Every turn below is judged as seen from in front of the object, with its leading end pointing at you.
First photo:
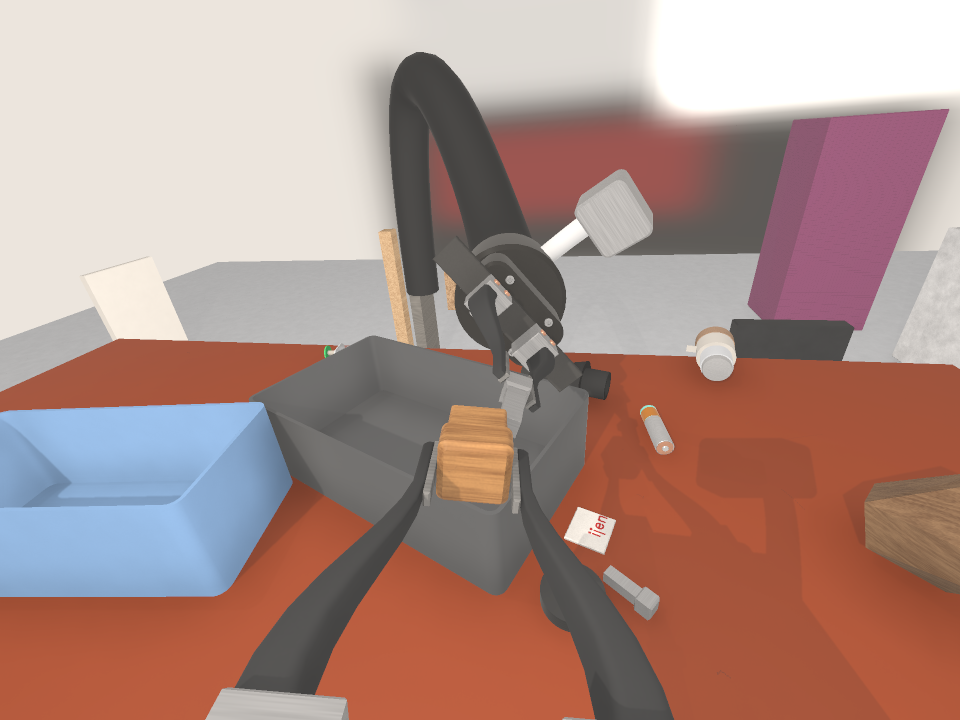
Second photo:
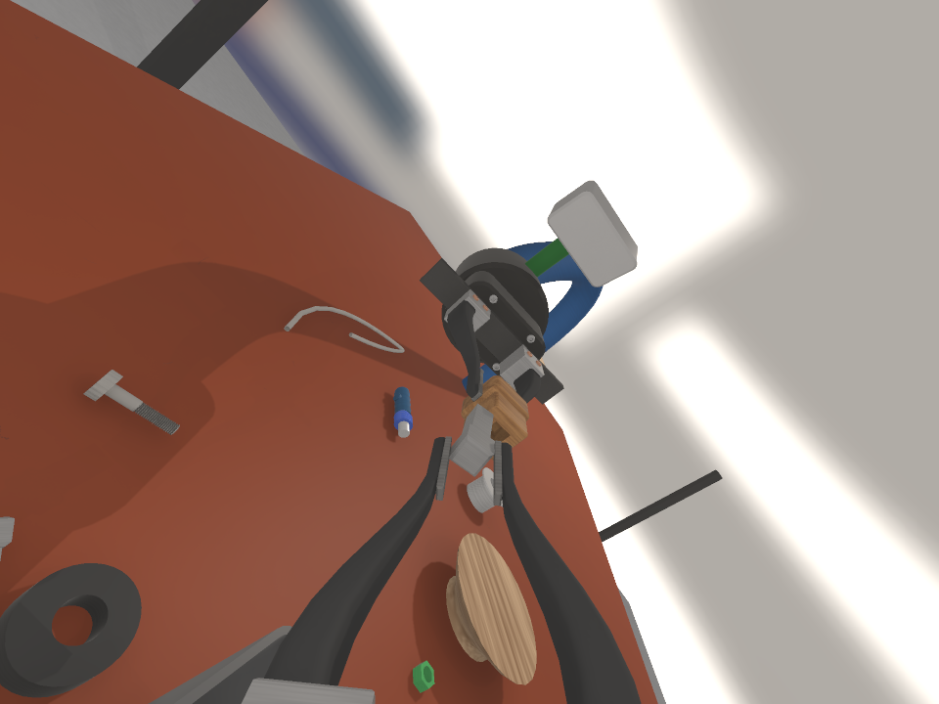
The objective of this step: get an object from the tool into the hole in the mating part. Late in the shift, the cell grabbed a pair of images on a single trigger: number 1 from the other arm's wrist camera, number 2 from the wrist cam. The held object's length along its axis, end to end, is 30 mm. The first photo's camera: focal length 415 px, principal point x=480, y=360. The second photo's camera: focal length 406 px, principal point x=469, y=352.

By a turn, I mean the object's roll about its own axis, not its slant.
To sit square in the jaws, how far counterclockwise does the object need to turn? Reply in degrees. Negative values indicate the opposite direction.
-32
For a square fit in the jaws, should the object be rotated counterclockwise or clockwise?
clockwise
